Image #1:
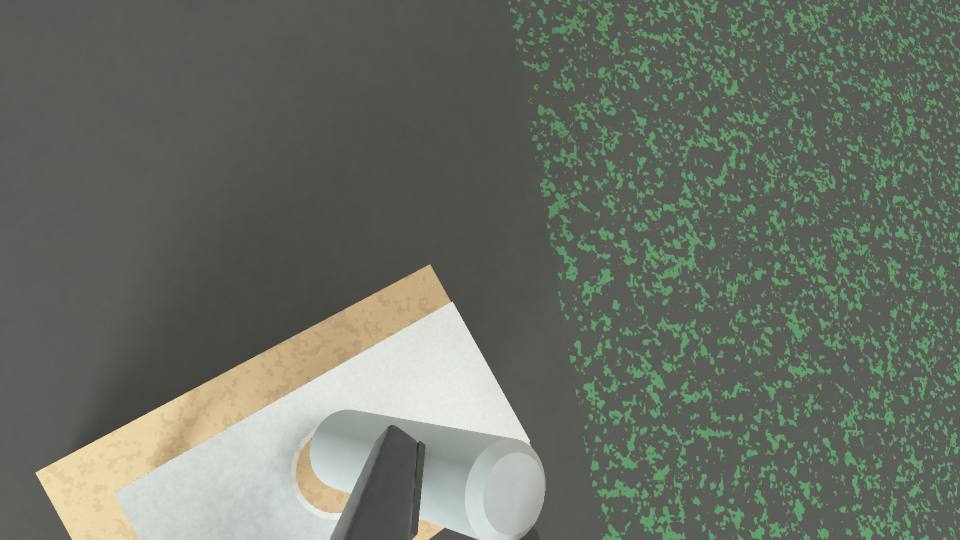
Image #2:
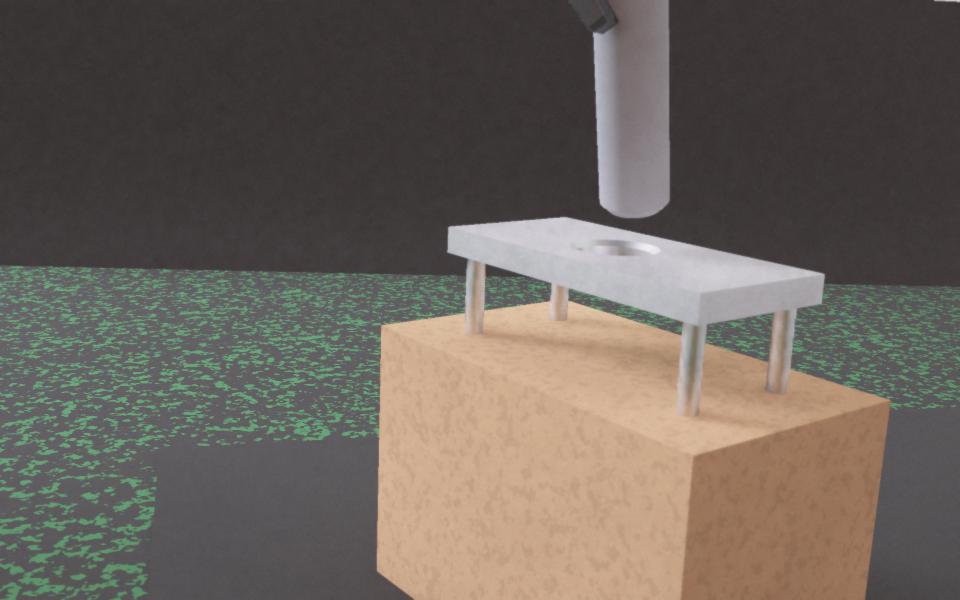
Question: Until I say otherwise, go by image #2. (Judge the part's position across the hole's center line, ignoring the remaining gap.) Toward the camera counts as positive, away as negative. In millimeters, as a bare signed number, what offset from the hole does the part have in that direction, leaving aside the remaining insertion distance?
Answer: -3.2
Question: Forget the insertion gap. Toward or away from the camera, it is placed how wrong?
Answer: Too far away from the camera
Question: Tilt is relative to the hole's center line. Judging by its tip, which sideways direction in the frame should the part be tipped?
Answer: Left
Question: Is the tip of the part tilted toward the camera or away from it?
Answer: away
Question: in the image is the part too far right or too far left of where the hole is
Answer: too far right
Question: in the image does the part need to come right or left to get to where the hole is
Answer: left
